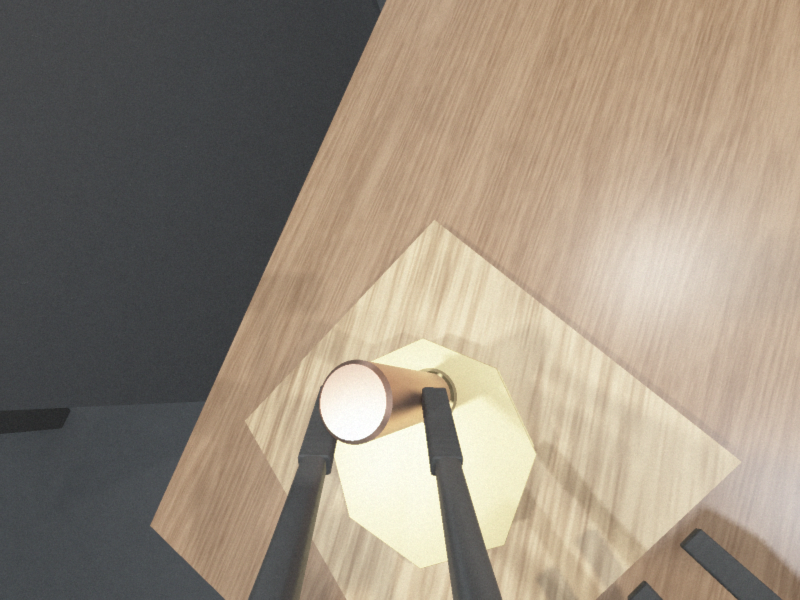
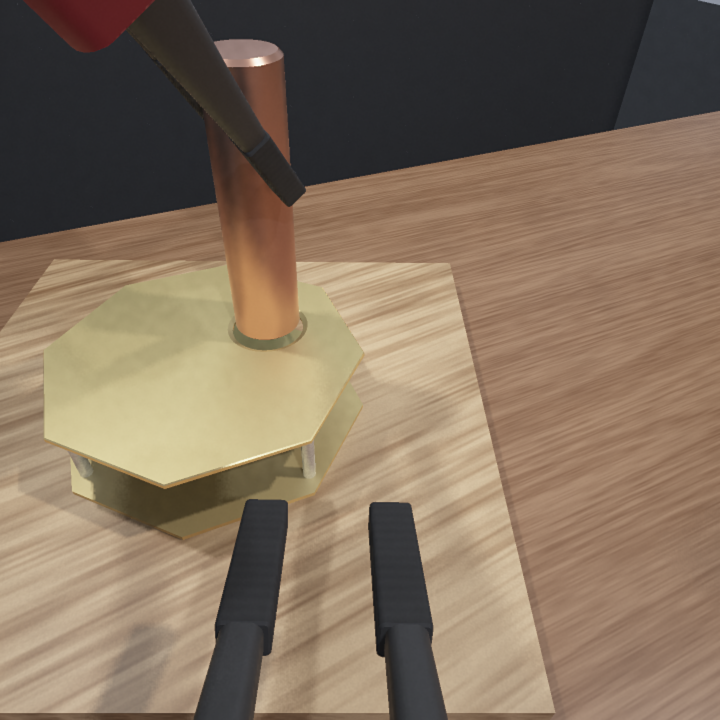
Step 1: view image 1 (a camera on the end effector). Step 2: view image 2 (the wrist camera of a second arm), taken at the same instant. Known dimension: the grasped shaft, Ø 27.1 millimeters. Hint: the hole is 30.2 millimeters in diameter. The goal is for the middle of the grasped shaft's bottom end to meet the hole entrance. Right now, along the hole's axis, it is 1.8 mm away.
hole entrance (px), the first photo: (430, 395)
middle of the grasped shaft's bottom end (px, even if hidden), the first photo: (429, 395)
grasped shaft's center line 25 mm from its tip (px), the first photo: (418, 395)
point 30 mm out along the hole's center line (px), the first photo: (416, 396)
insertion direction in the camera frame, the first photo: [0.33, 0.25, 0.91]
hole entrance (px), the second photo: (267, 325)
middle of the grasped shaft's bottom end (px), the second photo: (268, 322)
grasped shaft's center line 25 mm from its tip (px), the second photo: (262, 273)
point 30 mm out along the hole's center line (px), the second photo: (261, 266)
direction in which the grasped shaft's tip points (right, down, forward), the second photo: [-0.02, 0.75, 0.66]
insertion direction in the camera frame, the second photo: [-0.01, 0.75, 0.66]
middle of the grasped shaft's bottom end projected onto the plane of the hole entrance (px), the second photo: (268, 325)
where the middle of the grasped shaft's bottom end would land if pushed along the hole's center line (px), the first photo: (430, 395)
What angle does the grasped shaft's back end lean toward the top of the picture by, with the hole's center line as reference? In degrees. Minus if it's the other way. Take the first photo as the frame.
0
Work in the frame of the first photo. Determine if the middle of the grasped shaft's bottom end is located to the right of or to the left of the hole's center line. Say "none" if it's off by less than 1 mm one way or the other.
none
